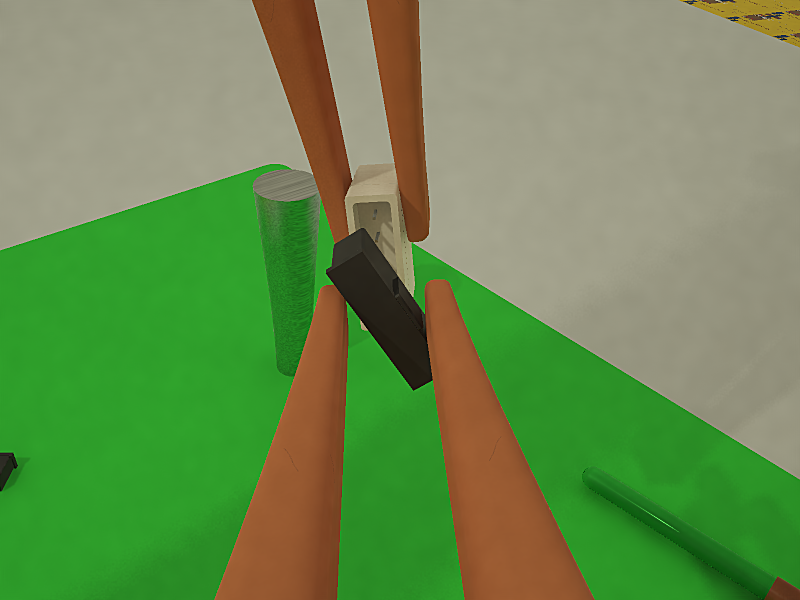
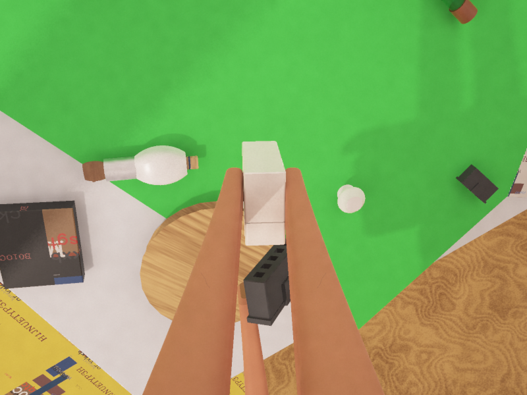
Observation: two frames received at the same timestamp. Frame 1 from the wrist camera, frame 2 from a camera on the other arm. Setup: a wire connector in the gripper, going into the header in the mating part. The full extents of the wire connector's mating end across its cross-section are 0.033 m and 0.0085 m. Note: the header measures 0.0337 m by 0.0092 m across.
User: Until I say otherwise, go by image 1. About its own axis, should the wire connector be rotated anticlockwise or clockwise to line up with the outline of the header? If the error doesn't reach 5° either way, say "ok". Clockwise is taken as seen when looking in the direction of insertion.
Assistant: Clockwise

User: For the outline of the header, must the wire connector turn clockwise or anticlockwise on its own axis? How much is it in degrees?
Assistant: 27° clockwise

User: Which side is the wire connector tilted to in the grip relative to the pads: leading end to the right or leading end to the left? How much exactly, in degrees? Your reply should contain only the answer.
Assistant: 0°

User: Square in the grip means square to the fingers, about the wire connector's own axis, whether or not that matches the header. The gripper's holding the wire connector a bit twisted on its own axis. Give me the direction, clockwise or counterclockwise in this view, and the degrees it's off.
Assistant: Counterclockwise, 30°

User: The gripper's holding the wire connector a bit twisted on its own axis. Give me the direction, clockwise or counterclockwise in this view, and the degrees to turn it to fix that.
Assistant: Clockwise, 30°

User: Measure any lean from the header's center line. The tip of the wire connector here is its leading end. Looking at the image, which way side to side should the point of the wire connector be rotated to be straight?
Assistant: Right

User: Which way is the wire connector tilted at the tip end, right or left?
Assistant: Left

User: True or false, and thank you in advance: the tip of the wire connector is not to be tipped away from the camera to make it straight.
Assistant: True

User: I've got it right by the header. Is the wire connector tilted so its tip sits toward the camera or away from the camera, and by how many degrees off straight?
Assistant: Tip away from the camera, 3°

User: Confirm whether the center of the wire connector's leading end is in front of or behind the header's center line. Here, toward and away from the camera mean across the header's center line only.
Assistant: In front

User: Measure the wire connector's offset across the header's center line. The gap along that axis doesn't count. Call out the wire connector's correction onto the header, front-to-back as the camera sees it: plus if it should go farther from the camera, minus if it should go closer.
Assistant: +1.2 mm
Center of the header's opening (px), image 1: (378, 265)
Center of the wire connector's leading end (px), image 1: (387, 291)
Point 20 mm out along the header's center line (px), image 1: (368, 303)
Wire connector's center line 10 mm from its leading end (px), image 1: (388, 310)
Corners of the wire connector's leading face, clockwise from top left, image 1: (331, 245), (363, 226), (439, 334), (408, 351)
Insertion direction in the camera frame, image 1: [0.08, -0.47, 0.88]
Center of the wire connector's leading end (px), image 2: (272, 258)
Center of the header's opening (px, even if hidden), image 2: (262, 221)
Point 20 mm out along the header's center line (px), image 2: (262, 272)
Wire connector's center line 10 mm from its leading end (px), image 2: (276, 282)
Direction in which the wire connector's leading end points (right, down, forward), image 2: [-0.13, -0.93, -0.34]
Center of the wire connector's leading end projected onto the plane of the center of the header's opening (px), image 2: (272, 221)
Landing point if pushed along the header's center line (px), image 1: (392, 264)

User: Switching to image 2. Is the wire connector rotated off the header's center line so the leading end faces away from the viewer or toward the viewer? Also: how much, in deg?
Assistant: 1° away

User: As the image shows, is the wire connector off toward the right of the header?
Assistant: Yes

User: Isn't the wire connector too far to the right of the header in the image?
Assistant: Yes
